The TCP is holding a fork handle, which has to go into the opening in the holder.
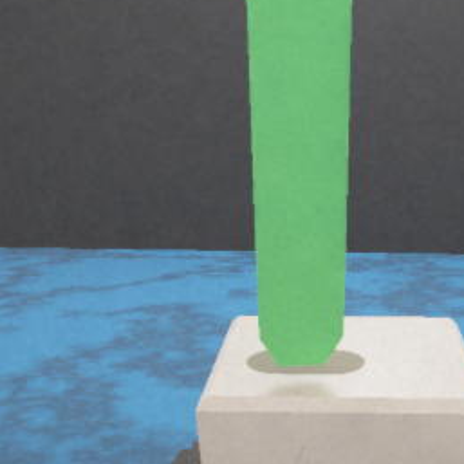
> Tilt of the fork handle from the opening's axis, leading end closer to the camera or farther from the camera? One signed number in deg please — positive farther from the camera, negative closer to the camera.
-4
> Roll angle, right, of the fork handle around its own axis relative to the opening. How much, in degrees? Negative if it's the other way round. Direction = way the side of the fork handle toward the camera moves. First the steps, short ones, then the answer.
Across its leading end, its midline runs from [276, 364] to [326, 361]
Matched to the opening, that would run from [276, 362] to [327, 363]
So it's rolled about 14° right
Answer: +14
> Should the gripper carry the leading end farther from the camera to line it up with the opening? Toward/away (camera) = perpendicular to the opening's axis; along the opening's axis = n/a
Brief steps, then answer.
Leading end at [301, 362], opening at [305, 361]
Gap along the axis ≈ 2.5 mm
Pushed straight in, it lands at [302, 378]
Its miss has a component of 17.1 px closer to the camera
Scale that way ≈ 2.51 px/mm
Offset = 17.1 / 2.51 = 6.8 mm
Answer: yes
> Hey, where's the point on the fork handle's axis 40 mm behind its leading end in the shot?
[300, 46]
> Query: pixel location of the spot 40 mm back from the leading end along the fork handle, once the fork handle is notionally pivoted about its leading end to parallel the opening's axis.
[296, 44]
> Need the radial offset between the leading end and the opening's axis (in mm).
6.9 mm
